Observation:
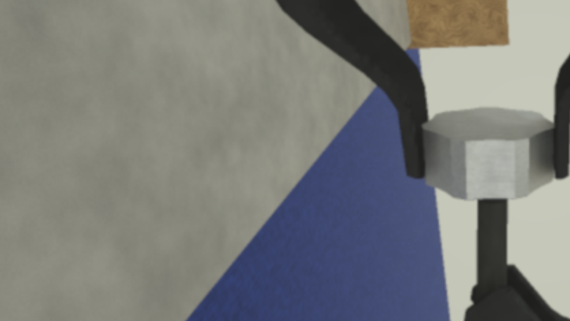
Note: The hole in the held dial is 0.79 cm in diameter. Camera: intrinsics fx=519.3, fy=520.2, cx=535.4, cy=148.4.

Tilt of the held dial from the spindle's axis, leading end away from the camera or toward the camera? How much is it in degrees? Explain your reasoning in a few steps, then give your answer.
If it were straight, the held dial would be seen about 76° from end-on
It's seen about 69° from end-on
Its back end leans 76 - 69 = 7° toward the camera, so its leading end points away from the camera
=> 7 degrees away
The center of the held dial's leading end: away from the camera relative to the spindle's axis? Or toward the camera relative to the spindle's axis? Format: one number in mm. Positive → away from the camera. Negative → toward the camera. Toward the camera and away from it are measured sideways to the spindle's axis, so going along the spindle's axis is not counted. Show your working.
Leading end at [489, 175], spindle at [492, 199]
Gap along the axis ≈ 6.2 mm
Pushed straight on, it lands at [489, 200]
Its miss has a component of 1.2 px toward the camera
Scale that way ≈ 1.19 px/mm
Offset = 1.2 / 1.19 = 1.0 mm
=> -1.0
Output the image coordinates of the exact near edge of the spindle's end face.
[492, 203]
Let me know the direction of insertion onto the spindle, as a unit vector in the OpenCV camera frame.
[-0.02, 0.98, 0.19]
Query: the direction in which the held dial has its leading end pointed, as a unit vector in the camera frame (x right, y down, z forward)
[-0.02, 0.95, 0.31]
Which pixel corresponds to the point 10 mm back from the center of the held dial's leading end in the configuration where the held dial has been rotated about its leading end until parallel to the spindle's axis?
[490, 134]
